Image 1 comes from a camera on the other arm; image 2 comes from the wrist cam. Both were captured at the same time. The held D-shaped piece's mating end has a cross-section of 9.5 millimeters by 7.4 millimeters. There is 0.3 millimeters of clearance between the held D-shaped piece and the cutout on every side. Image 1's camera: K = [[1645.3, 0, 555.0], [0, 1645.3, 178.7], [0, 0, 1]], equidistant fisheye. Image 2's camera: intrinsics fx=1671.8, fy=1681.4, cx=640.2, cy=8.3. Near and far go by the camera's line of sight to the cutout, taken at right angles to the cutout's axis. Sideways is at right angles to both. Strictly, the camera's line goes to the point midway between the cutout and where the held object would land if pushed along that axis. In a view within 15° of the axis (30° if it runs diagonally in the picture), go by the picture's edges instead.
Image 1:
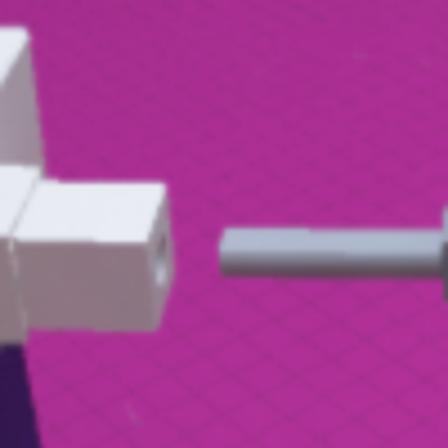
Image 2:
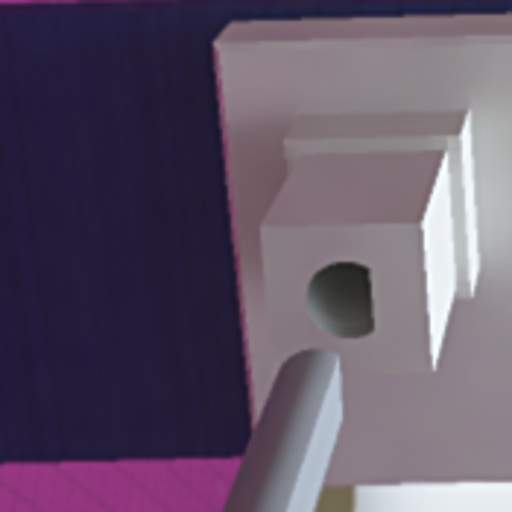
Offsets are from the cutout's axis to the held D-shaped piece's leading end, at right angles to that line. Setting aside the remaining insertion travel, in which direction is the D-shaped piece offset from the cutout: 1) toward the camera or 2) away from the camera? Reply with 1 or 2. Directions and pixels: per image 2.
2
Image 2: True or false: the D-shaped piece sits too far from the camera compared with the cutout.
True
